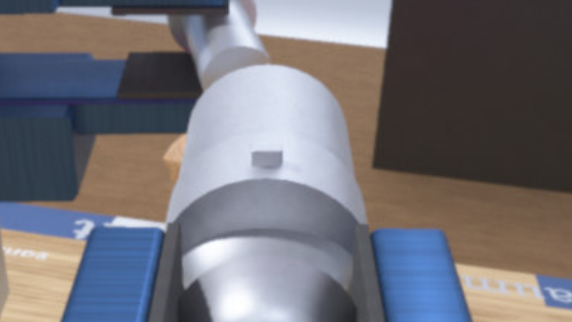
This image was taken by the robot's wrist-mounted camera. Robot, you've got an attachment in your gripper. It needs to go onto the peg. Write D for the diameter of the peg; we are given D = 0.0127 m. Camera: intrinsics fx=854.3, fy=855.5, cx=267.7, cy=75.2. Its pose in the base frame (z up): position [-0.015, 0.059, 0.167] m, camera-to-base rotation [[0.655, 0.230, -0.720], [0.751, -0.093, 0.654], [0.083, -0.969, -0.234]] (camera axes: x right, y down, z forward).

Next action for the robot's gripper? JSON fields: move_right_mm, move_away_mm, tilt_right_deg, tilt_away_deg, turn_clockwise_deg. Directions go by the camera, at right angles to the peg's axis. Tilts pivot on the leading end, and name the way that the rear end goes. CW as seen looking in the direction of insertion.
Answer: {"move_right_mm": -0.7, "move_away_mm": 1.6, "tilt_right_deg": 11, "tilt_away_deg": 4, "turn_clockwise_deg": 0}

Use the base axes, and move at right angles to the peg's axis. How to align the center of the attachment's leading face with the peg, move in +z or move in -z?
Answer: -z

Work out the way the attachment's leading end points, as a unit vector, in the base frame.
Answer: [-0.75, 0.64, 0.19]

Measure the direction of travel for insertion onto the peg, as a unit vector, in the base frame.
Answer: [-0.87, 0.47, 0.18]

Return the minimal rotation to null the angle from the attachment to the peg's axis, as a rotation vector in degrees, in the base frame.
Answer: [1, -2, 12]

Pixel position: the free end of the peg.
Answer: (239, 80)

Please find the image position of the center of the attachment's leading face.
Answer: (267, 136)

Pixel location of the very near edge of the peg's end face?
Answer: (225, 49)

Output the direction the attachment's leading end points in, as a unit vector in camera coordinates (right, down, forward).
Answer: [0.00, -0.42, 0.91]

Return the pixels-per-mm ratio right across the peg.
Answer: 5.9

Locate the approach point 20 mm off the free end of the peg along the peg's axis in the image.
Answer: (262, 136)

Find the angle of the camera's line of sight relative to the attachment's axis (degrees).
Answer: 29°

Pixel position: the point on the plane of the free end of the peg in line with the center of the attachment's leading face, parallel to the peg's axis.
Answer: (239, 70)

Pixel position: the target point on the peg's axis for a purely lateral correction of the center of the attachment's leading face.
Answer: (266, 146)
